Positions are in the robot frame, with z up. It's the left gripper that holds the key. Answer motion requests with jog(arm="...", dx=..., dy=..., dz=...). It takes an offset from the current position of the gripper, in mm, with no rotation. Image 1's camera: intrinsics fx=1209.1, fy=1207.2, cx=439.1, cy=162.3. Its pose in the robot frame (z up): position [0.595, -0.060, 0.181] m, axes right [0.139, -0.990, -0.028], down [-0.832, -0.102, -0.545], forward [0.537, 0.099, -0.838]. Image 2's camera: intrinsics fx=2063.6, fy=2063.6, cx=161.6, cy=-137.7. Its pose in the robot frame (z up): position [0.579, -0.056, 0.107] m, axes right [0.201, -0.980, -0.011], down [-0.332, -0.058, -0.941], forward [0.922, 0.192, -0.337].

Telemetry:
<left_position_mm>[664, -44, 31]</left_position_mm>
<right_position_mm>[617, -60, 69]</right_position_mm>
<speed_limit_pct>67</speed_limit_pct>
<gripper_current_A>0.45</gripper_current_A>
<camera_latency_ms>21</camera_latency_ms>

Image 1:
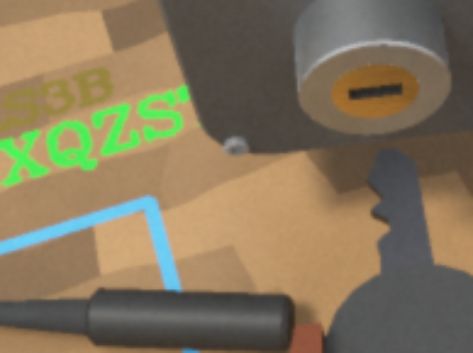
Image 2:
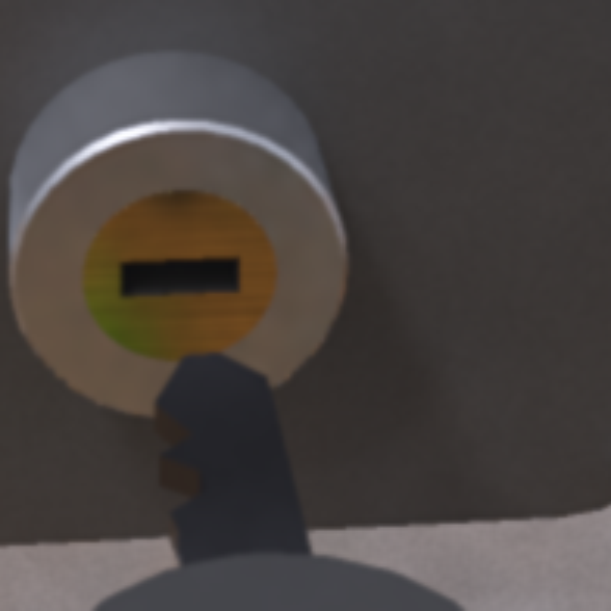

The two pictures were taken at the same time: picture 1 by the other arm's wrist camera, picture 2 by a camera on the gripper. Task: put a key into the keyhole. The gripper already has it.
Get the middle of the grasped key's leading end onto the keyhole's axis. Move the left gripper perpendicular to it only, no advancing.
jog(arm="left", dx=0, dy=1, dz=0)
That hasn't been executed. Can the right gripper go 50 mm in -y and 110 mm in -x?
jog(arm="right", dx=-110, dy=-50, dz=0)
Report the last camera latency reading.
21 ms
